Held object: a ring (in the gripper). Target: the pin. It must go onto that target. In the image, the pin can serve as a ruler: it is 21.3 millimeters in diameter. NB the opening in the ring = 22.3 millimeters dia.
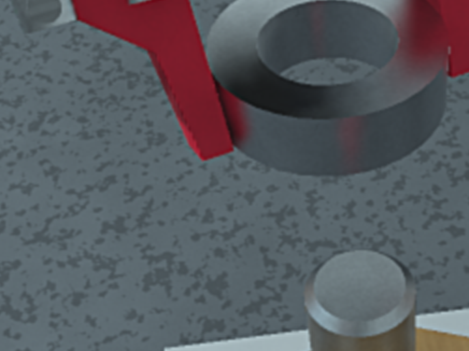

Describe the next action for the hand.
Move the ring 3 mm to the right and 10 mm toward the viewer. Then slide it straight on.
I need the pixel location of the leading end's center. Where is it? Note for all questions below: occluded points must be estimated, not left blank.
(330, 99)
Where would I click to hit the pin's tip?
(359, 285)
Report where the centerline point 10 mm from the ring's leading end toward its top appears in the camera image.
(327, 48)
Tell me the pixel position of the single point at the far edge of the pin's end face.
(357, 250)
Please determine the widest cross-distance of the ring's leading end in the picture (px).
230
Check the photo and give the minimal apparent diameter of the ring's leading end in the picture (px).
146
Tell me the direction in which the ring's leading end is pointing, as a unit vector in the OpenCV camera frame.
[0.03, 0.63, 0.77]
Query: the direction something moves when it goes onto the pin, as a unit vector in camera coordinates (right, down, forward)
[0.04, 0.60, 0.80]
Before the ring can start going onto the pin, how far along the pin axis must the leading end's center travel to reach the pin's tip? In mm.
37 mm
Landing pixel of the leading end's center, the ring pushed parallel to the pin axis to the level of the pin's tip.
(342, 246)
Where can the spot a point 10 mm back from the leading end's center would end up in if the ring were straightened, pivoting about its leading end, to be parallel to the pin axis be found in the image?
(326, 49)
